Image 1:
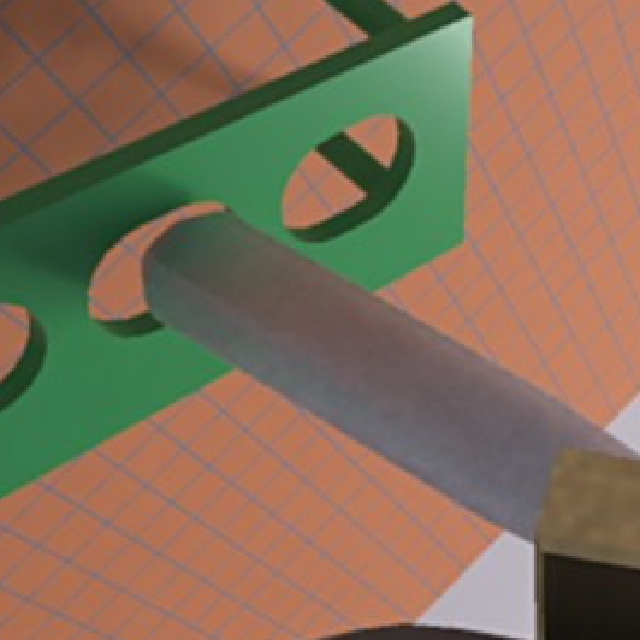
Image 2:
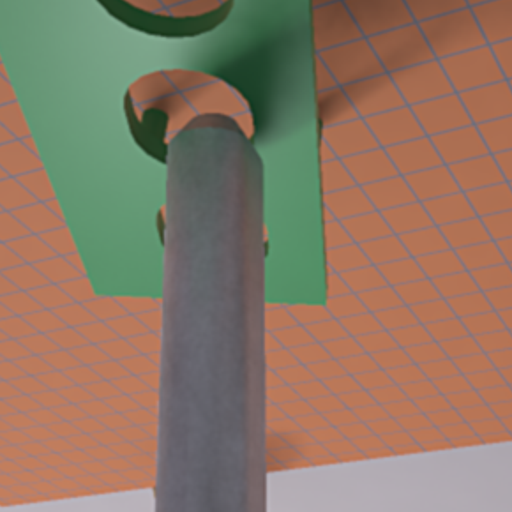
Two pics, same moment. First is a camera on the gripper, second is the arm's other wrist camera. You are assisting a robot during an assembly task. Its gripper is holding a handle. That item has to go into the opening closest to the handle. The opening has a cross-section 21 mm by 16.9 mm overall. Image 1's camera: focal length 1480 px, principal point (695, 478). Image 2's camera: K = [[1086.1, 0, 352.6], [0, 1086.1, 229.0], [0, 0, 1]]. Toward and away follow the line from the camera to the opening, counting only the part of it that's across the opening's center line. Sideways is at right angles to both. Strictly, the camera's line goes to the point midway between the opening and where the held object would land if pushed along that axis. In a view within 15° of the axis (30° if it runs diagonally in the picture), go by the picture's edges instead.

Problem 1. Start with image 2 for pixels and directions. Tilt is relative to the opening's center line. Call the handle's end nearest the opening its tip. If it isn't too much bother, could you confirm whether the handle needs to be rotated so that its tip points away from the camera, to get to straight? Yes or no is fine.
Yes
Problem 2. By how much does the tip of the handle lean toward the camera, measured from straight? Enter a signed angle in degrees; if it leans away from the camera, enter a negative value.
7°
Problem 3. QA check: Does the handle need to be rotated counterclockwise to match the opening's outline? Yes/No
No
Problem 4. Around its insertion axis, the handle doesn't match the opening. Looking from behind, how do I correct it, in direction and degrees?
Clockwise by 13°
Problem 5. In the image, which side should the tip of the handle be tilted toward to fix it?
Right
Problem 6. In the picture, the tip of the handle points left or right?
left
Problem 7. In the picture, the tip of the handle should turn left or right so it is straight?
right
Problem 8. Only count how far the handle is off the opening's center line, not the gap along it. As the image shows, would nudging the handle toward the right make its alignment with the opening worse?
Yes
